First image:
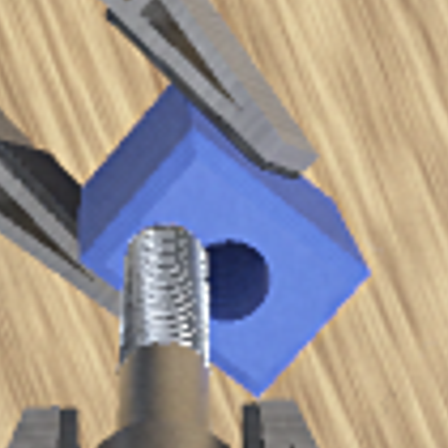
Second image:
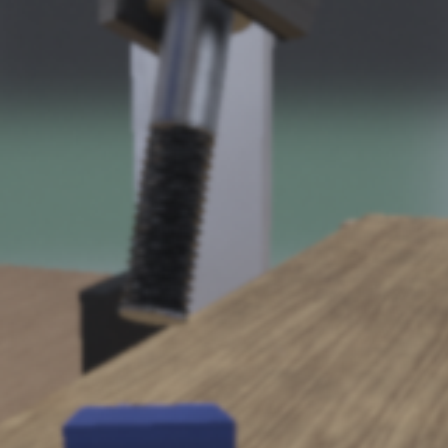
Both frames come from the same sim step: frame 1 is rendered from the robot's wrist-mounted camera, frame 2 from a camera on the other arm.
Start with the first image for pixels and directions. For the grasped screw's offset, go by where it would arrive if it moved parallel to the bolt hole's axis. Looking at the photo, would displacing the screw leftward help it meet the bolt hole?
No
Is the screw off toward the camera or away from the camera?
toward the camera
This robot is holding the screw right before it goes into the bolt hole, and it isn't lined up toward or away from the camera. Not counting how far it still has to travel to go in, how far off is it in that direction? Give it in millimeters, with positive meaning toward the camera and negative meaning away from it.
+9 mm
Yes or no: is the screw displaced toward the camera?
Yes
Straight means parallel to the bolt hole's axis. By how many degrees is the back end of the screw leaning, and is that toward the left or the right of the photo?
5°, toward the left.
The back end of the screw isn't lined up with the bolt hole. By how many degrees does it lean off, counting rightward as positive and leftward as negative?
-5°
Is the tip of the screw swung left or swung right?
It's swung right.
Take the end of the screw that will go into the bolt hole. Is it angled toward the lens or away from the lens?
Toward the lens
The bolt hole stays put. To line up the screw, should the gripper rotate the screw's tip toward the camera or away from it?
Rotate the tip 10° away from the camera.
